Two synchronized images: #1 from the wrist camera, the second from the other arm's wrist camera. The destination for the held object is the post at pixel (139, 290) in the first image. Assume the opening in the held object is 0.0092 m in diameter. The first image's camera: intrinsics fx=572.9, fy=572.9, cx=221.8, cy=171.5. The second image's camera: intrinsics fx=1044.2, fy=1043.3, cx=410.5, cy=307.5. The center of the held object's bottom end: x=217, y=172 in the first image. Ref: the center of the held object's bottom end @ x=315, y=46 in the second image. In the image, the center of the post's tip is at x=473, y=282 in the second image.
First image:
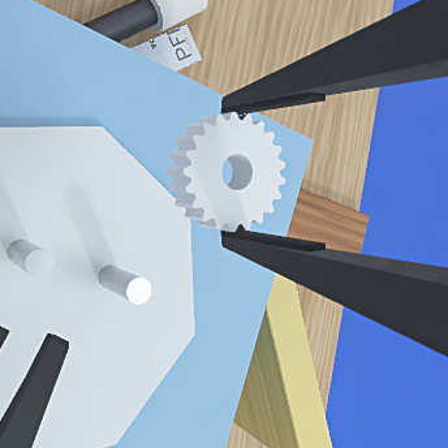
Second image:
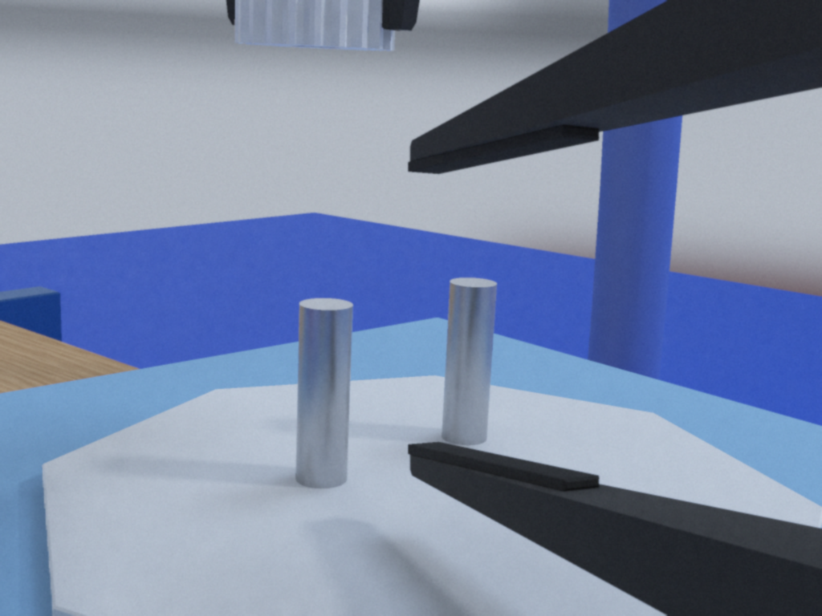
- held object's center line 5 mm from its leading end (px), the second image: x=315, y=19
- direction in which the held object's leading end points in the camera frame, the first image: [-0.50, 0.00, 0.86]
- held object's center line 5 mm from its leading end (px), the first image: x=227, y=172
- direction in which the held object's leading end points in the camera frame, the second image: [-0.04, 0.97, 0.22]
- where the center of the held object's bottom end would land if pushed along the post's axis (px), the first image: x=157, y=172
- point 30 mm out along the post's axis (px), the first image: x=180, y=310
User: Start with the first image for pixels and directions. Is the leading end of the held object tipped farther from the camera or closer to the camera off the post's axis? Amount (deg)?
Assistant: 0.0°
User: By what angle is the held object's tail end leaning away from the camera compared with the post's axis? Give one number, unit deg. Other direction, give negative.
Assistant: 0.0
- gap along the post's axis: 39.8 mm
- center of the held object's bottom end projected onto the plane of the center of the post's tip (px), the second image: x=310, y=252
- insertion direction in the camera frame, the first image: [-0.50, 0.00, 0.86]
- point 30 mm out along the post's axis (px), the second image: x=483, y=110
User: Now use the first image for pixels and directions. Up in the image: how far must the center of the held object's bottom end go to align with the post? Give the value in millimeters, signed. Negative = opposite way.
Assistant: -38.6
